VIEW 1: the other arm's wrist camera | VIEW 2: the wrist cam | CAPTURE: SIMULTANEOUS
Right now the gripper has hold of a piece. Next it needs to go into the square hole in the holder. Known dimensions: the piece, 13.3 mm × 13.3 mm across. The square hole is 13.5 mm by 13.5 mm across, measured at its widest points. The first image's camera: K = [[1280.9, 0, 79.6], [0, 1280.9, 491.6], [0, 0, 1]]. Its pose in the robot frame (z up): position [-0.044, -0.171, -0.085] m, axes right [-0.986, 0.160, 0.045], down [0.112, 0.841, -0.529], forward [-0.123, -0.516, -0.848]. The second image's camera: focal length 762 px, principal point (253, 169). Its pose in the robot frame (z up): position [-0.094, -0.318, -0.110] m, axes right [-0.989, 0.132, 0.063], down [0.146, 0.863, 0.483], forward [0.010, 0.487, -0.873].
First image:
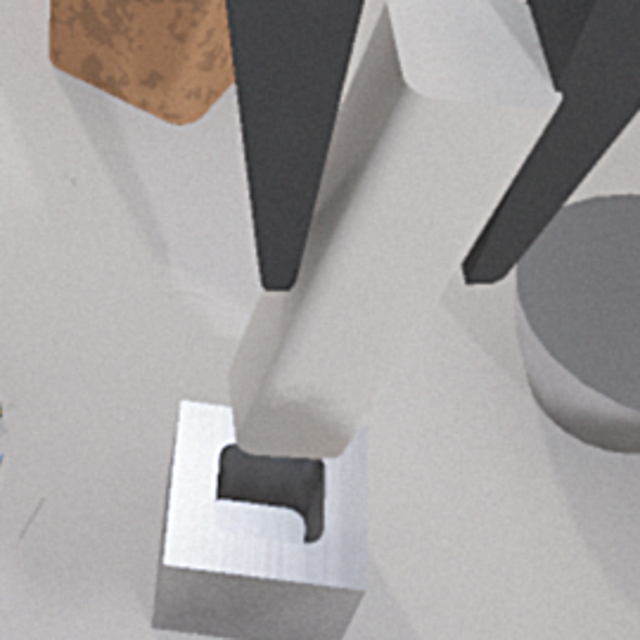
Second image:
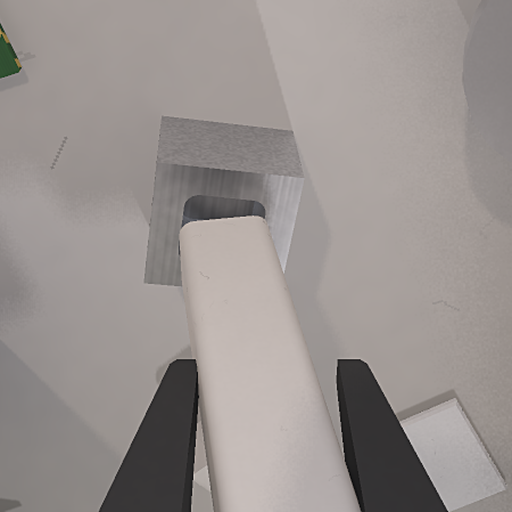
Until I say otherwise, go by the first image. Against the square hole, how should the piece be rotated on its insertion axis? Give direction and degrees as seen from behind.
Clockwise 9°
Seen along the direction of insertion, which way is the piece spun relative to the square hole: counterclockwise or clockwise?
It's spun counterclockwise.
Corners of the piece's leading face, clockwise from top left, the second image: (178, 222), (268, 214), (267, 285), (182, 293)
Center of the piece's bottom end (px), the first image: (286, 408)
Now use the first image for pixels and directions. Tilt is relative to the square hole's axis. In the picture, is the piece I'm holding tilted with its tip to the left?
Yes
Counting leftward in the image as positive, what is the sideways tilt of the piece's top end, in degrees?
-6°
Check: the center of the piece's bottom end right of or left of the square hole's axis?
Left
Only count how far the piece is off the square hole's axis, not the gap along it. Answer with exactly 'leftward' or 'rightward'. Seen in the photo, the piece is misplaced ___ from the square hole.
leftward
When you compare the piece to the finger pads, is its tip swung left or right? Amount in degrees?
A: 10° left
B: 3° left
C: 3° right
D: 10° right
A
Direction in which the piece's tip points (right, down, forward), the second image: [-0.17, -0.50, 0.85]
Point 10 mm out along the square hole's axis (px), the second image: (223, 268)
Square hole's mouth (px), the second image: (221, 232)
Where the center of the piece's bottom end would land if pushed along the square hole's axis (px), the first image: (268, 465)
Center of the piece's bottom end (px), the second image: (224, 255)
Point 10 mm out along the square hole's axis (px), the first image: (285, 446)
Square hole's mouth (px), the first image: (270, 492)
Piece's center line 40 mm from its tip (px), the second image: (275, 479)
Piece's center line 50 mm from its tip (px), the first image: (460, 70)
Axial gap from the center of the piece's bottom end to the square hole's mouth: 12 mm
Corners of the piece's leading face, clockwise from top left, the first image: (225, 358), (333, 365), (348, 460), (235, 453)
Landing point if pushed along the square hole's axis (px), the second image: (222, 212)
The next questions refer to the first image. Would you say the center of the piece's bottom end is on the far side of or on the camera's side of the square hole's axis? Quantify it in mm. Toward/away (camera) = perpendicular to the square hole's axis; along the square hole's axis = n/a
Far side, 4 mm
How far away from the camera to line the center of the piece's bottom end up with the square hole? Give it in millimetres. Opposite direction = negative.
-4
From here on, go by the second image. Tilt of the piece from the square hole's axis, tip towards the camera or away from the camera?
Towards
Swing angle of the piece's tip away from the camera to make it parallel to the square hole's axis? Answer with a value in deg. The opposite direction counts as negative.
2
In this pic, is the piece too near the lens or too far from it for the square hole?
Too near
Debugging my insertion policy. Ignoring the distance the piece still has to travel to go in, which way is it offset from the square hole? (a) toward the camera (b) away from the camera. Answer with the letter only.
a
